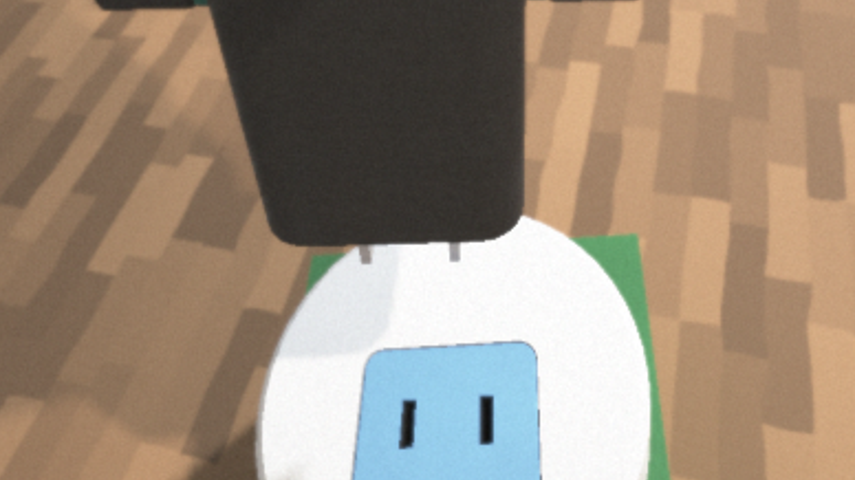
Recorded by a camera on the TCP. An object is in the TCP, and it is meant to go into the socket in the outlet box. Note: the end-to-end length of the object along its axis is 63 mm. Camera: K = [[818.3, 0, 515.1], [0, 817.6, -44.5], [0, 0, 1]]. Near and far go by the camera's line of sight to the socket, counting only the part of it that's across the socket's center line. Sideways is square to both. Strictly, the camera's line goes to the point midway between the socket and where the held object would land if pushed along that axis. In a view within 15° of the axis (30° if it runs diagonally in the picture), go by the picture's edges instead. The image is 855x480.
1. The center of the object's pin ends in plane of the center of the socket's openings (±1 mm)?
no
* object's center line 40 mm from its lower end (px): x=388, y=38

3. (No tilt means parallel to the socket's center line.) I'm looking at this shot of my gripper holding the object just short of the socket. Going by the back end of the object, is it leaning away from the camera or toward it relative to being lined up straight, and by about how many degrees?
Away from the camera, 5°

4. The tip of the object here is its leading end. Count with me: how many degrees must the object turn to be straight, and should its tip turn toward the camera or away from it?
5 degrees, away from the camera.
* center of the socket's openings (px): x=447, y=421

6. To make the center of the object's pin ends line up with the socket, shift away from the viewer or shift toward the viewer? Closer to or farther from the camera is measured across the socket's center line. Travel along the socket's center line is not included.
toward

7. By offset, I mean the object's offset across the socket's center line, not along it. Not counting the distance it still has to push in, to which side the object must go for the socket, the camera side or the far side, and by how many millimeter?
To the camera side, 13.3 mm.
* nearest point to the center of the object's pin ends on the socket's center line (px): x=409, y=347
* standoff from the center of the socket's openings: 30.1 mm

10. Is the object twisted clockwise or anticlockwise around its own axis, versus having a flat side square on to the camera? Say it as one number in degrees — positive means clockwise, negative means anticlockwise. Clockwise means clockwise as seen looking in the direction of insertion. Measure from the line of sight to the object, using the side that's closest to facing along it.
+10
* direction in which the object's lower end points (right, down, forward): [0.00, 0.82, 0.57]
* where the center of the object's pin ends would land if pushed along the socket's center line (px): x=446, y=328

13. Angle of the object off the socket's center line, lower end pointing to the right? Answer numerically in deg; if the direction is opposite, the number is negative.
-10

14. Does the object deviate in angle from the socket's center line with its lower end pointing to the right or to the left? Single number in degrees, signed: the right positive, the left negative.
-10
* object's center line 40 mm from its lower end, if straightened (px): x=343, y=78
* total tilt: 11°
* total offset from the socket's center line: 14.6 mm
